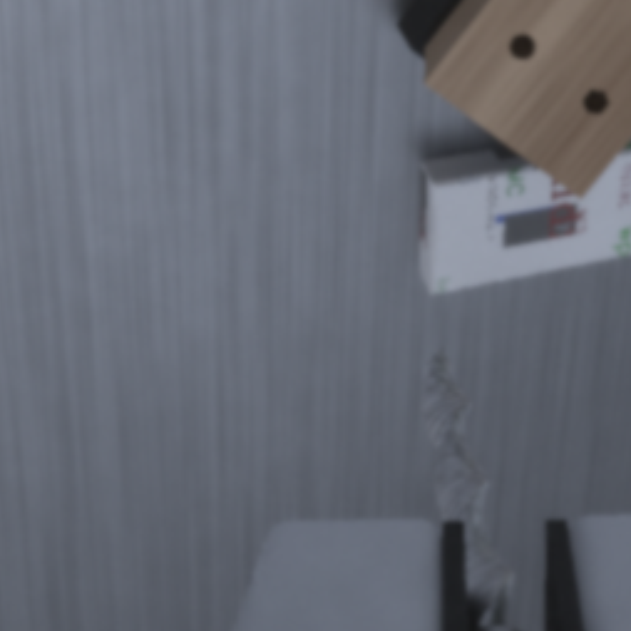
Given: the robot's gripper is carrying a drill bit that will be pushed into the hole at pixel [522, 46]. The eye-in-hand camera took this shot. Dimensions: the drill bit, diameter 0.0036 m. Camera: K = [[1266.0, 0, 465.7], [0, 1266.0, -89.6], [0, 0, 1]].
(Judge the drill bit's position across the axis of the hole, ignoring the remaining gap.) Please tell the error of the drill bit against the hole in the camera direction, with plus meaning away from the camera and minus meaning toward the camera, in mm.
-1.5 mm
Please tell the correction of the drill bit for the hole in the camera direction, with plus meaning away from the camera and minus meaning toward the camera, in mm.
+1.5 mm
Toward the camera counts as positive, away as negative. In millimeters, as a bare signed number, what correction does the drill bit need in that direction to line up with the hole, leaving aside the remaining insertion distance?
-1.5
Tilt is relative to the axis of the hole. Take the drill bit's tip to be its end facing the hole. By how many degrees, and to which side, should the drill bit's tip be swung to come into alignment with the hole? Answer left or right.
6 degrees, right
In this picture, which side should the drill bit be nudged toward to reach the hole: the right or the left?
It should be nudged toward the right.
